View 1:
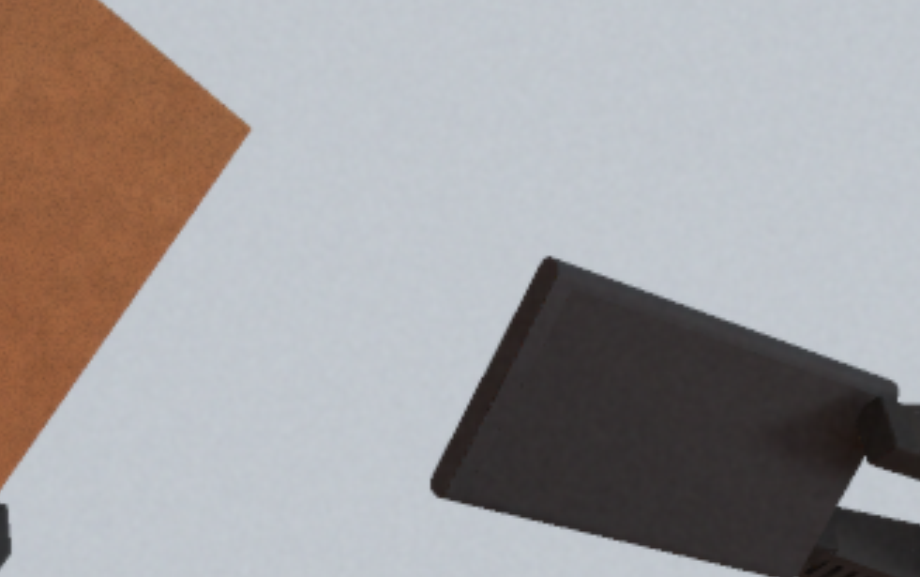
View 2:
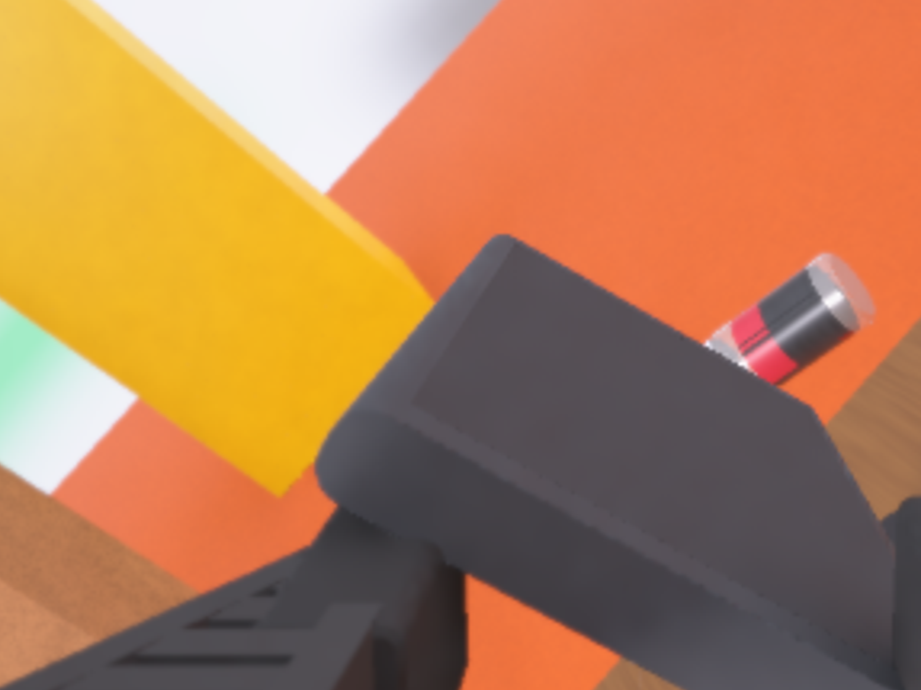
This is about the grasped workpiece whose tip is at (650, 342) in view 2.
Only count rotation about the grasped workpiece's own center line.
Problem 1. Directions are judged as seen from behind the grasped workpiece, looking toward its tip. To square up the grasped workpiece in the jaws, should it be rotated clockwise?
No
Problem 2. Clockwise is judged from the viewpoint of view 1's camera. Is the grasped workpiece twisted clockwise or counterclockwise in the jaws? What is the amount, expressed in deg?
Counterclockwise, 30 degrees
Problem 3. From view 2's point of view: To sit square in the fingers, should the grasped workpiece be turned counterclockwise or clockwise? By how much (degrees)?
Counterclockwise, 30 degrees
